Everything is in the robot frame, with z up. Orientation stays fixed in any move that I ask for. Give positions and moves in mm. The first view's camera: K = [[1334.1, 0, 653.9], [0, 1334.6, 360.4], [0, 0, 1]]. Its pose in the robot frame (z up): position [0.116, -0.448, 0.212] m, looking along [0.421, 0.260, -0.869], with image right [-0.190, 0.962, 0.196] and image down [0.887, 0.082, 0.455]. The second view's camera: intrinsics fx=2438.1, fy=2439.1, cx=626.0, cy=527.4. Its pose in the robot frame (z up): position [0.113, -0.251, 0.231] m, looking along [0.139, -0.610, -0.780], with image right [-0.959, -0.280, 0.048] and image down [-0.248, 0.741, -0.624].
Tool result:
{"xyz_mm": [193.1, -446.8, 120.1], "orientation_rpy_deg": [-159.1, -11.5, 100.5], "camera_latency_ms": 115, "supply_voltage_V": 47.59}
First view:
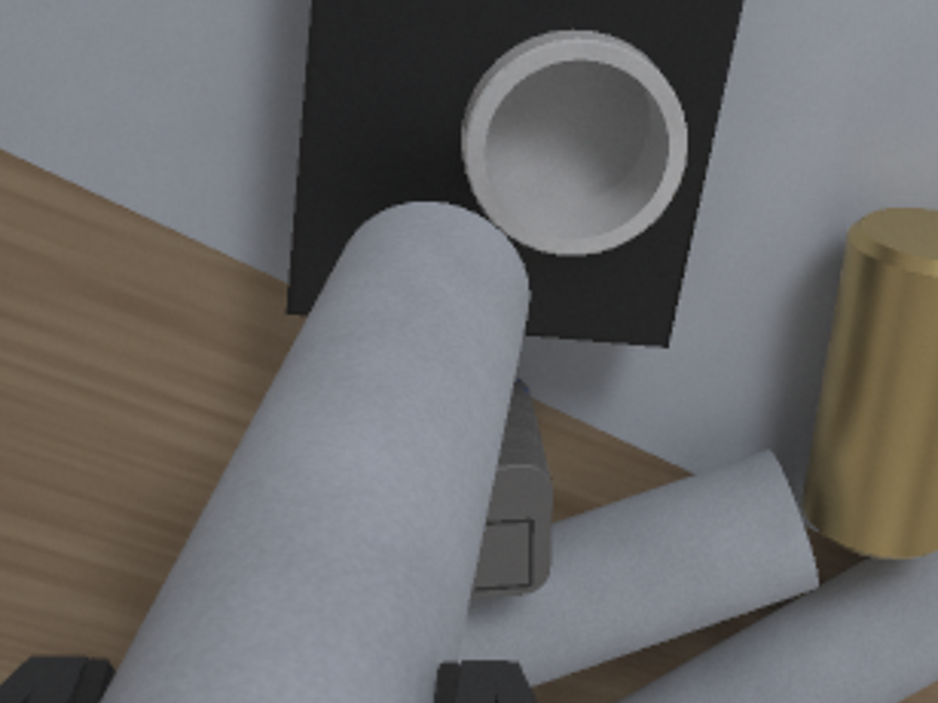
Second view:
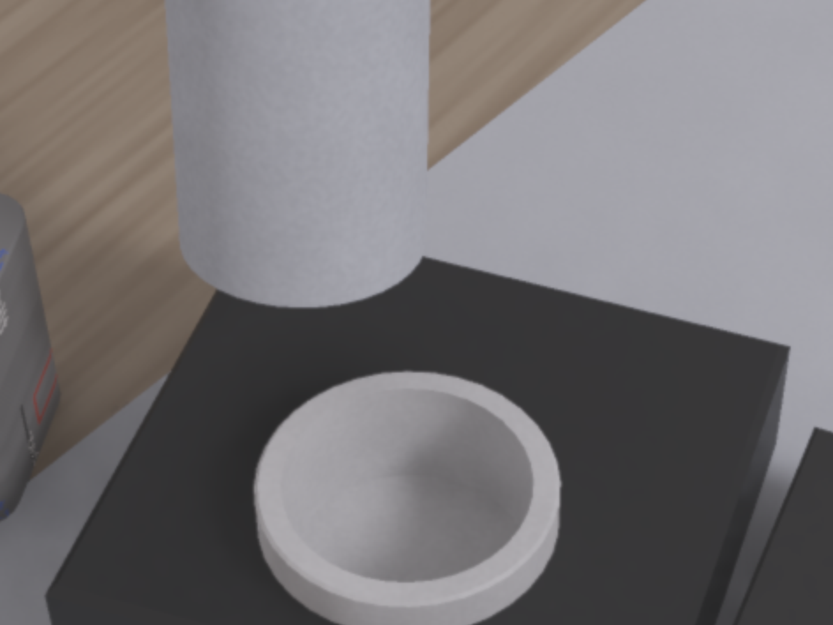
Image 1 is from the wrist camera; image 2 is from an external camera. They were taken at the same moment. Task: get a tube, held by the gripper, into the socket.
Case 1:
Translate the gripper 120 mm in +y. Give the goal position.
[193.1, -326.8, 120.1]
